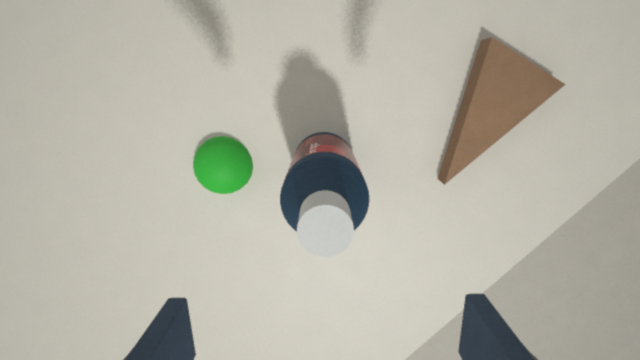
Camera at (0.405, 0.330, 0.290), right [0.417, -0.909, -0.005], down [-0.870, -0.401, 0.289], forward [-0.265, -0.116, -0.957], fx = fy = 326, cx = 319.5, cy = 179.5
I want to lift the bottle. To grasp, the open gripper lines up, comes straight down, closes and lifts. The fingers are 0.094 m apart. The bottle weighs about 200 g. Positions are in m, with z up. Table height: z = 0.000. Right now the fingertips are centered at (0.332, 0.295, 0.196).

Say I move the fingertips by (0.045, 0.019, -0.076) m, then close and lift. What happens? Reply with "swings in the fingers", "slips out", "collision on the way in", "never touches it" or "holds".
never touches it

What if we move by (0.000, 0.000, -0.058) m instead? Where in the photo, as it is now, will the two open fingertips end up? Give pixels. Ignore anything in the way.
(234, 247) and (415, 244)

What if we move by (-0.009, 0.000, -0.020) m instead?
(203, 310) and (429, 307)

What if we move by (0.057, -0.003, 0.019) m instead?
(245, 215) and (624, 209)

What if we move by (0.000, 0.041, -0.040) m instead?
(138, 232) and (346, 229)

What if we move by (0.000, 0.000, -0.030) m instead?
(219, 277) and (433, 274)

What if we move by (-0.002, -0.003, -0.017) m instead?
(212, 302) and (447, 299)

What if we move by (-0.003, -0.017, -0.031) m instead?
(252, 296) and (462, 293)

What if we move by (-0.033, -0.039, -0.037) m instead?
(273, 349) and (462, 347)
